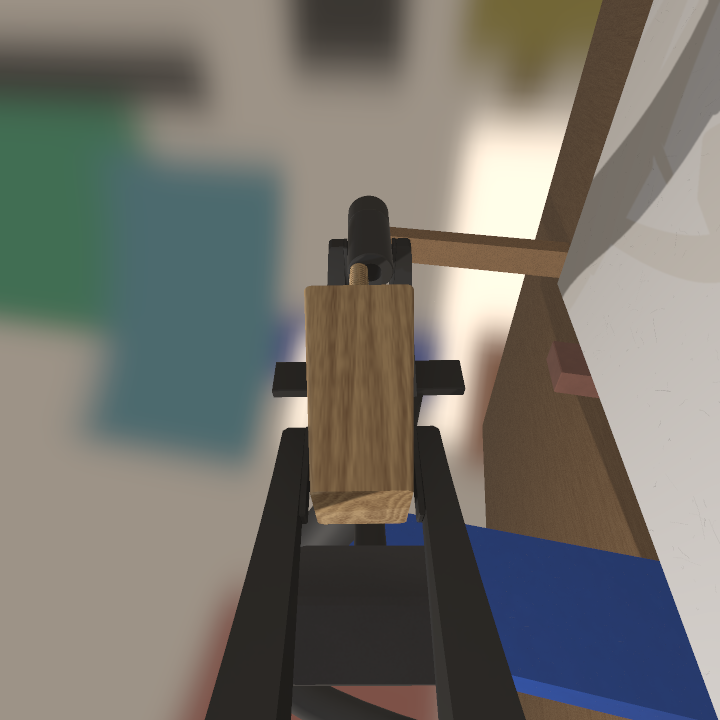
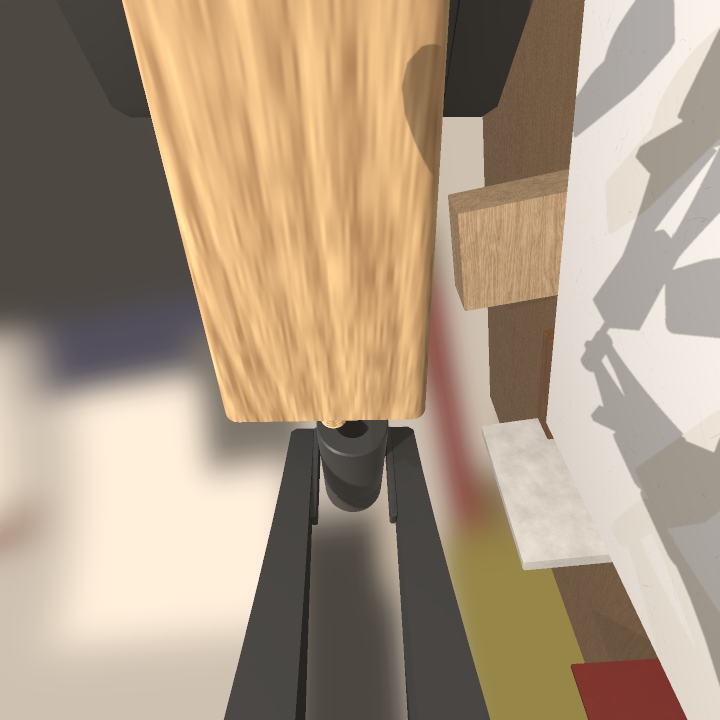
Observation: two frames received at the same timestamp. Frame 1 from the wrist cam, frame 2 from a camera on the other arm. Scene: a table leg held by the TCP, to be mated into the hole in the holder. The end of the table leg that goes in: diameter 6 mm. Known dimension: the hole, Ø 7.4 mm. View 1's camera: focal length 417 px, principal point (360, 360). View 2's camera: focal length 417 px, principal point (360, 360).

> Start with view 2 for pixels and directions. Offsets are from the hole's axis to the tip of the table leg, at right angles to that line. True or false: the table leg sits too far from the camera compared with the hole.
True

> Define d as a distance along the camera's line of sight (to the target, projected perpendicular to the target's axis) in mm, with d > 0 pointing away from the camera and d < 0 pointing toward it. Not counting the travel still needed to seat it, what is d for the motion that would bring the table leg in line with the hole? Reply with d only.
-2

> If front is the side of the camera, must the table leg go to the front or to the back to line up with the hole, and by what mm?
To the front, 2 mm.

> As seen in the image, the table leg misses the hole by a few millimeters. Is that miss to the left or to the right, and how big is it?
To the left, 4 mm
